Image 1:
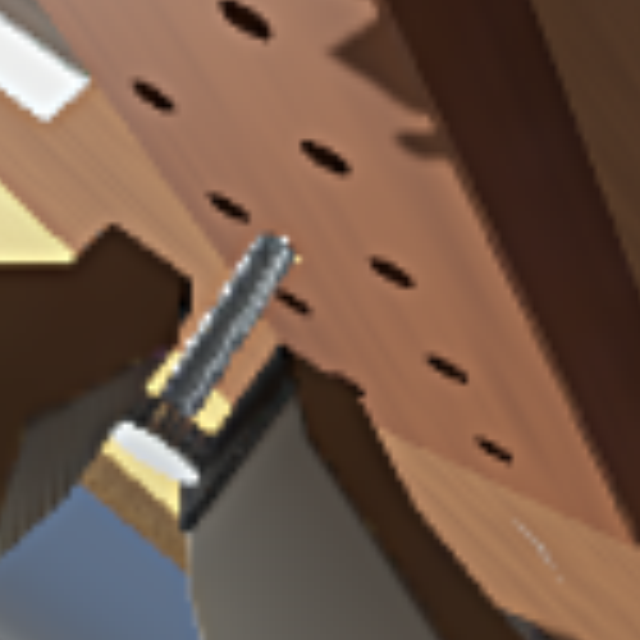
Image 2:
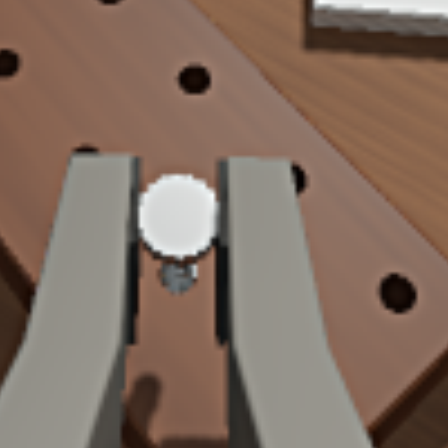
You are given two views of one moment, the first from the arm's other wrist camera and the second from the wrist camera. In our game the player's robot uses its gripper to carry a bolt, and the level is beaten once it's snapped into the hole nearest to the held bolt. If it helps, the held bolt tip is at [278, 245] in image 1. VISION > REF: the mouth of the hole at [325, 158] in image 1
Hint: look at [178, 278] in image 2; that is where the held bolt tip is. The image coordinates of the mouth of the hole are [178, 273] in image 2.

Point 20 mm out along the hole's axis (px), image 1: [208, 338]
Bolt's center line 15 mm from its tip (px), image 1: [188, 387]
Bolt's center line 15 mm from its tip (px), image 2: [178, 235]
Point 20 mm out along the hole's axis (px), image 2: [179, 206]
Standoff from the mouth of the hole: 10.9 mm
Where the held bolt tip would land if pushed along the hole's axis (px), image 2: [177, 312]
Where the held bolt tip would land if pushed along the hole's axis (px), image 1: [342, 145]

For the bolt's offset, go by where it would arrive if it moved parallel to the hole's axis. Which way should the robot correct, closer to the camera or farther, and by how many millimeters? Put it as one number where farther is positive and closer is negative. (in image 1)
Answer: +5.1 mm

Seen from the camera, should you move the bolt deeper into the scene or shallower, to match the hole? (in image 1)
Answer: Deeper

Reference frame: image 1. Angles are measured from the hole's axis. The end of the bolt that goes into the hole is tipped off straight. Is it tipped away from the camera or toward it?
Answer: away

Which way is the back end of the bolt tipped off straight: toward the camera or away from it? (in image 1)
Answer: The back end is tipped toward the camera.
